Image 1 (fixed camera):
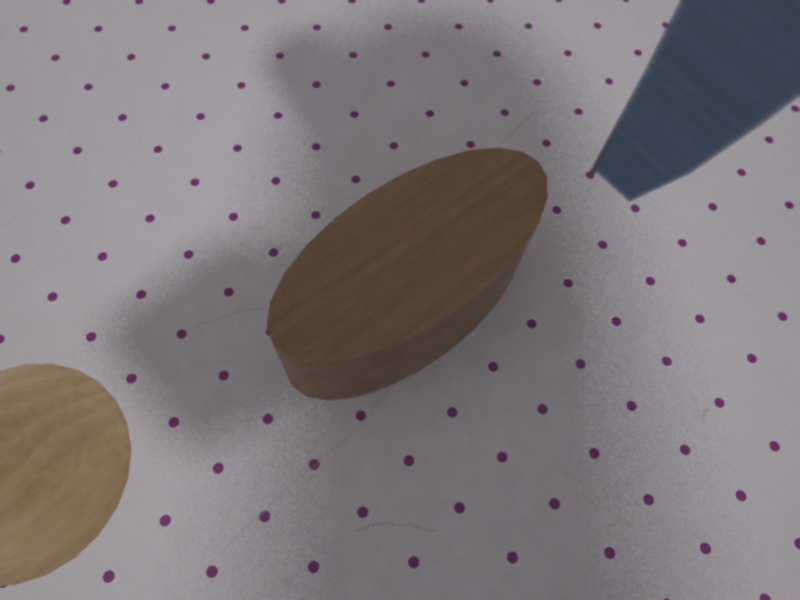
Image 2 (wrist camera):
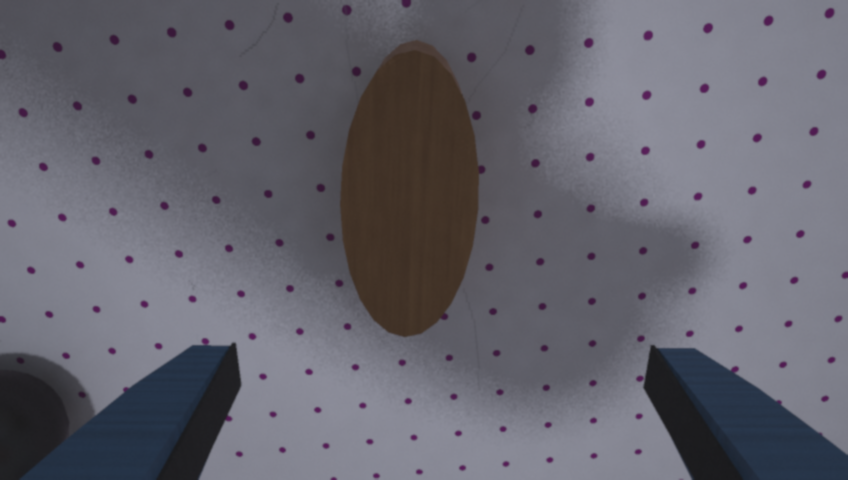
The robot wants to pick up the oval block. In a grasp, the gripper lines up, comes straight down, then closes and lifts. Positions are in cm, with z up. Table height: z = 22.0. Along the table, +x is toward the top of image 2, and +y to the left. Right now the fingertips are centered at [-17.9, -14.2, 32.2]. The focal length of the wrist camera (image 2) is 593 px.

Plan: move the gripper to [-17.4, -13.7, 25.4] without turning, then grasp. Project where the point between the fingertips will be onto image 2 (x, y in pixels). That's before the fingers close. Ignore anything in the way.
[417, 211]

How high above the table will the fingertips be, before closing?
3.4 cm

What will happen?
It's held firmly, and lifts cleanly.
